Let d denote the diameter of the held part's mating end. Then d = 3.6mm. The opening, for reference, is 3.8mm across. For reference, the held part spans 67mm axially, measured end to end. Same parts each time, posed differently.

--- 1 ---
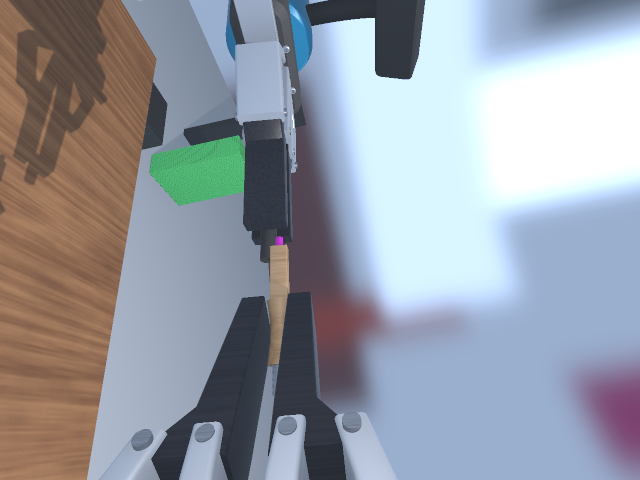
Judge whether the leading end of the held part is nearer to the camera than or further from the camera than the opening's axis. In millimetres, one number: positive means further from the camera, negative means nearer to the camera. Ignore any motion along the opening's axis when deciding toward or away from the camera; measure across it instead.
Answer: -27.7
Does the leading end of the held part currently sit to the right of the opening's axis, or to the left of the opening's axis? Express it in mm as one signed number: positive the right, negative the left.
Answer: 5.3
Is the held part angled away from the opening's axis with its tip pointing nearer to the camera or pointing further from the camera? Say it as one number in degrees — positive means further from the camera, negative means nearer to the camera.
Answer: 0
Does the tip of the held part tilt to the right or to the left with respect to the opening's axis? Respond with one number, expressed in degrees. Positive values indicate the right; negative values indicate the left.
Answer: 0
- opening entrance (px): [268, 260]
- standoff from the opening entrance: 0.2 mm

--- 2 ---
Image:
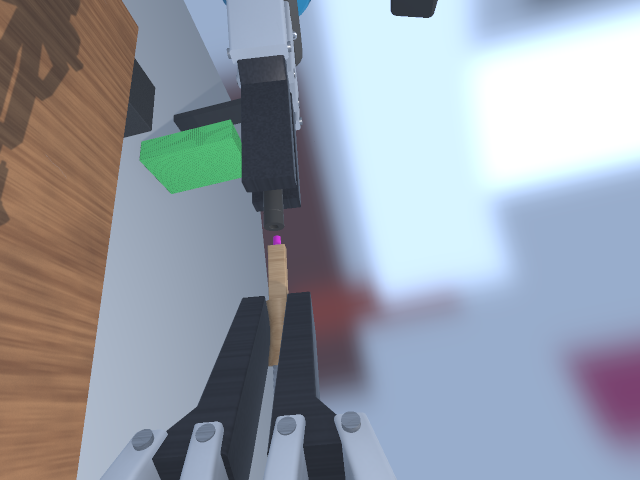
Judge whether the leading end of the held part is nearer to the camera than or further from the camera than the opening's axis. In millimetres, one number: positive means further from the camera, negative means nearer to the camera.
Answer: 8.4
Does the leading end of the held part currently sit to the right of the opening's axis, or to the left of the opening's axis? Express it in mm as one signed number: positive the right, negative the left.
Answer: 1.0
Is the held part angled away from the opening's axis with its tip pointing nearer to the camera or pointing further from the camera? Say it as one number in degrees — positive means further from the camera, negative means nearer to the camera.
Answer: 0
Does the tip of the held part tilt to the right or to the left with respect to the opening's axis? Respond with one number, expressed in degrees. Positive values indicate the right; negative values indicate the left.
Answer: 0
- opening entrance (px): [274, 226]
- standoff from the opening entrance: 1.3 mm

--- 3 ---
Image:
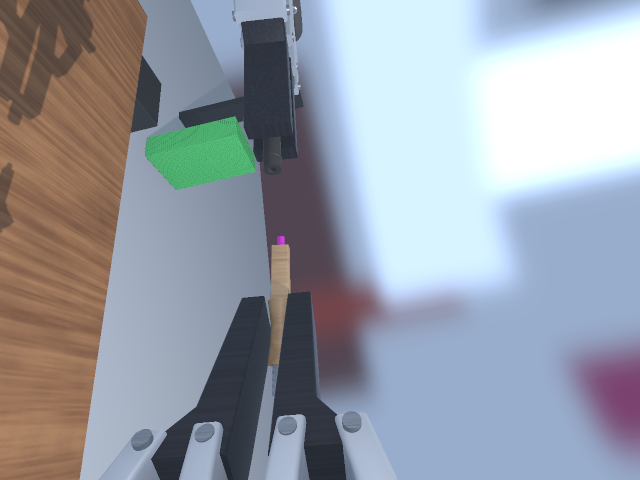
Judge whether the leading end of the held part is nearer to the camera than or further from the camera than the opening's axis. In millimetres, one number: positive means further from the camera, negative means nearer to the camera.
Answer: 4.2
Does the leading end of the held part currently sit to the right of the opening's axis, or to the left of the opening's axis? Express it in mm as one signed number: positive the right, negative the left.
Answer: 3.1
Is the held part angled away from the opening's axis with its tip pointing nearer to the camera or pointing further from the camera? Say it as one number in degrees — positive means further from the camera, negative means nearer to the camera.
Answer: 1
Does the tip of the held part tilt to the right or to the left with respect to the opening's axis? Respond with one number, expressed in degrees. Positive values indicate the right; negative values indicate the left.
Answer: 2
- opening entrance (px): [272, 169]
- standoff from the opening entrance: 34.5 mm
